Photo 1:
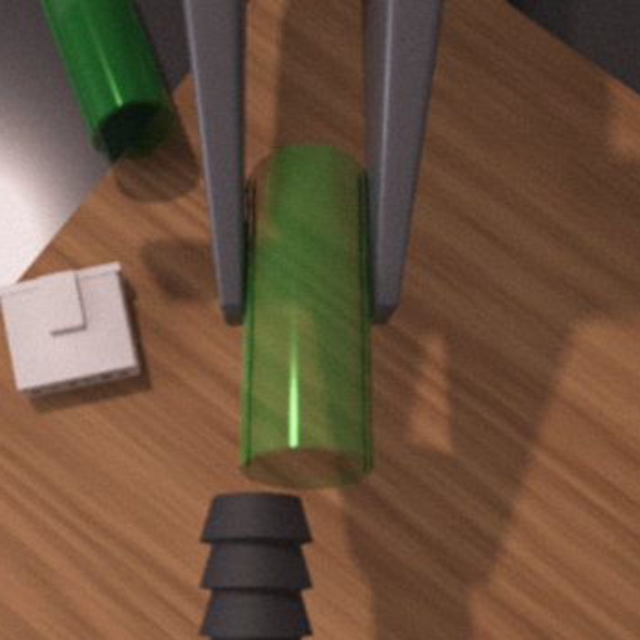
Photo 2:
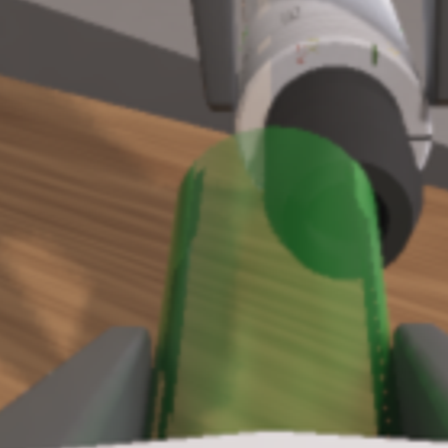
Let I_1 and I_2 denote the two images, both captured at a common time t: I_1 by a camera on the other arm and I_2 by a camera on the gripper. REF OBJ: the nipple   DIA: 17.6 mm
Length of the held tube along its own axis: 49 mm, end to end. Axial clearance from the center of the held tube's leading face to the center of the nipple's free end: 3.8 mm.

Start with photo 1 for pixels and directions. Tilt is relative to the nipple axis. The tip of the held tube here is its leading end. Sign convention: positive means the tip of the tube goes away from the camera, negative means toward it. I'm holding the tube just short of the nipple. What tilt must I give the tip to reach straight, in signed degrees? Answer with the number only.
8.7
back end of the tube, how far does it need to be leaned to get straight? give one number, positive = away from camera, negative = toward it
-8.7°
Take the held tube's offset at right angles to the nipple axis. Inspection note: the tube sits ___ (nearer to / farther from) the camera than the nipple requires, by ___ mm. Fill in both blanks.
Nearer to, 2 mm
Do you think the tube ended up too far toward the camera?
Yes
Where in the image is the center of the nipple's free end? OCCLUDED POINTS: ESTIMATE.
(256, 498)
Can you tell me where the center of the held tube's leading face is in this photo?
(306, 471)
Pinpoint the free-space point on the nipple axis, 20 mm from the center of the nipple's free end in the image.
(256, 371)
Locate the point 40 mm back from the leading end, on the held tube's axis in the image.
(306, 237)
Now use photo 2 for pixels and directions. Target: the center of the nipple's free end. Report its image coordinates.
(347, 221)
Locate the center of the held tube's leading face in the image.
(275, 213)
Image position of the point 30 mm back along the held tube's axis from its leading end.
(273, 406)
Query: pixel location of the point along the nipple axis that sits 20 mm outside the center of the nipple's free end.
(360, 308)
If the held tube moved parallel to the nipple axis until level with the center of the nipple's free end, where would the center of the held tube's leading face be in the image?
(274, 199)
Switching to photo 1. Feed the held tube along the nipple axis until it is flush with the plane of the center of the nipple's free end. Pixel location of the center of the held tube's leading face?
(306, 496)
